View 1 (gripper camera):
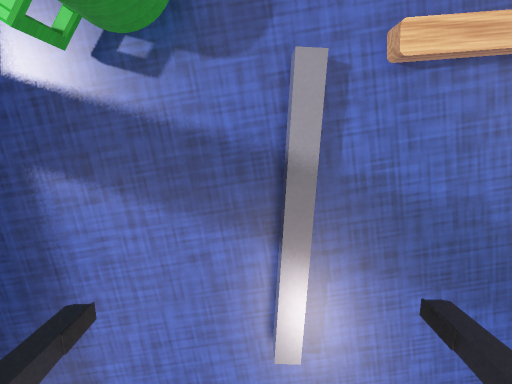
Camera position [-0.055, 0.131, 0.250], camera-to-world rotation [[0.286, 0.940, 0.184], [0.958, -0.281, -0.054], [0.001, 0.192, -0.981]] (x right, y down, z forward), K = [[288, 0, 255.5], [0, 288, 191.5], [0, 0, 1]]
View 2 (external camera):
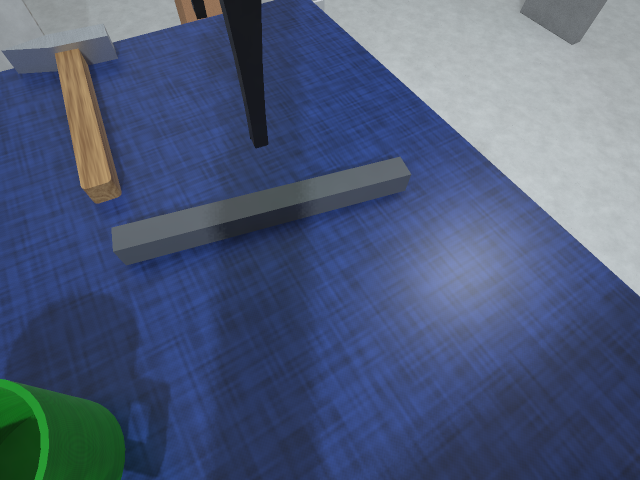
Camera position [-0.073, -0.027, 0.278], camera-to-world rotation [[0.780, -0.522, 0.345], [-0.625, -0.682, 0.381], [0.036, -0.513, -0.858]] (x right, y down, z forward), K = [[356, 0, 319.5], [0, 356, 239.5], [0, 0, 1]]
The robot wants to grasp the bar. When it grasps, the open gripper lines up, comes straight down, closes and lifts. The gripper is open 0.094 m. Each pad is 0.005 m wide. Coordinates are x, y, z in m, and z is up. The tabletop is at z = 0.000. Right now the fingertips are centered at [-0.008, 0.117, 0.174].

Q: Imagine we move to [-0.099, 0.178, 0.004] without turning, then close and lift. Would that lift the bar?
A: Yes.
